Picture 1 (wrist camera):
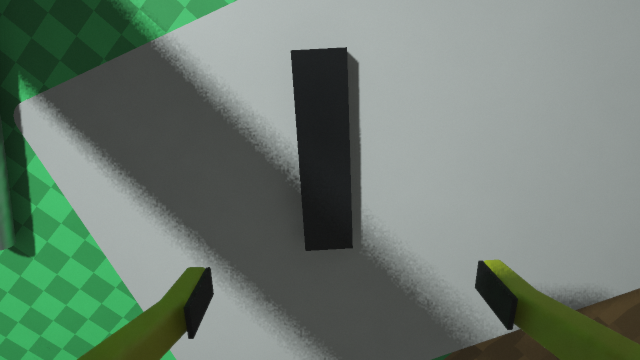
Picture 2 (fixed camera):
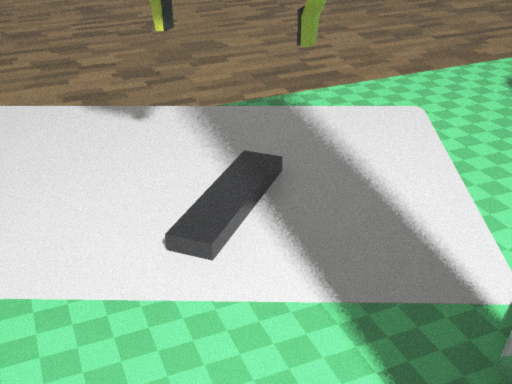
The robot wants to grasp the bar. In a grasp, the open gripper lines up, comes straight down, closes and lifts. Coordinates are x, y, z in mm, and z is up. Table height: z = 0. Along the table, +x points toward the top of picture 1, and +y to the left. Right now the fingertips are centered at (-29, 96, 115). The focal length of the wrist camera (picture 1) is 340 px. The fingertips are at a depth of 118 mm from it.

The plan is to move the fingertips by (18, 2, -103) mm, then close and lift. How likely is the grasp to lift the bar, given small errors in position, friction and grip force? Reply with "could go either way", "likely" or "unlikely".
could go either way
